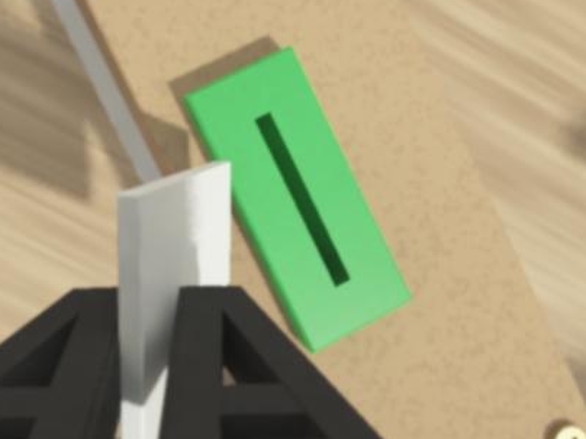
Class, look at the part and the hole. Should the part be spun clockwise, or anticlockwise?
anticlockwise
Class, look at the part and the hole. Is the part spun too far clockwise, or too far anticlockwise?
clockwise
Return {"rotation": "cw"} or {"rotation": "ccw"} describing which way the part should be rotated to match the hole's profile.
{"rotation": "ccw"}
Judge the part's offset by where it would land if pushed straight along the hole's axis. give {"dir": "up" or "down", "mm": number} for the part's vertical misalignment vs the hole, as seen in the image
{"dir": "down", "mm": 7.1}
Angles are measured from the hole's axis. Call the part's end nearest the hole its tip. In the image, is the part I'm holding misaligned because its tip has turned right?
Yes
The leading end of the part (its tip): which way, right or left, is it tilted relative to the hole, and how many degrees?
Right, 21°
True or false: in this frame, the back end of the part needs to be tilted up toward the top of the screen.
True
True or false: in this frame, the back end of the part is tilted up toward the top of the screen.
False
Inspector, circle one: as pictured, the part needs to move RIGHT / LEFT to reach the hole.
Right
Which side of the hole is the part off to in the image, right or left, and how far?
Left, 10.9 mm
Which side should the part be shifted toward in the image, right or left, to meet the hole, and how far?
Right, 10.9 mm
